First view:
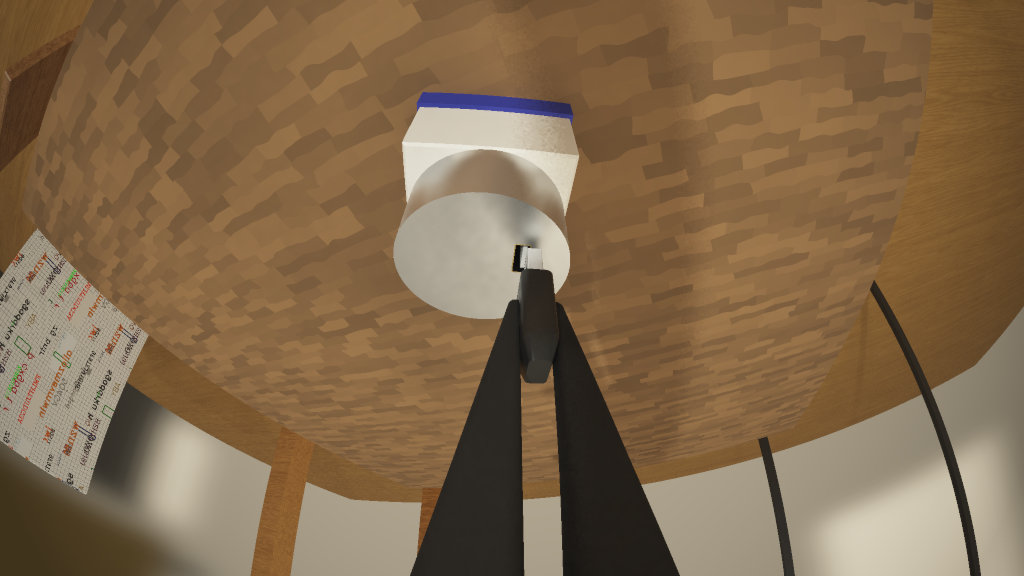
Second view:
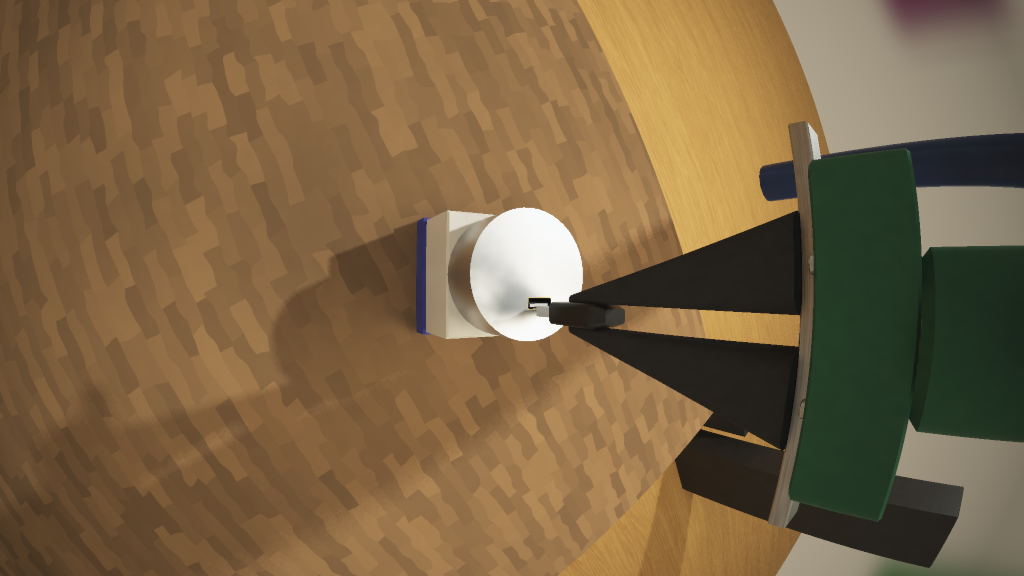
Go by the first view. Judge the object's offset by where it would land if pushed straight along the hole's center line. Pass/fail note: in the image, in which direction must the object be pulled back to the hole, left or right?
Left

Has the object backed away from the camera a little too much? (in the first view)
No

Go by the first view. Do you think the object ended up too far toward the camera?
Yes

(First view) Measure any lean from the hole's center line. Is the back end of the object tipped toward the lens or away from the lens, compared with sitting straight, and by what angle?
Toward the lens, 3°
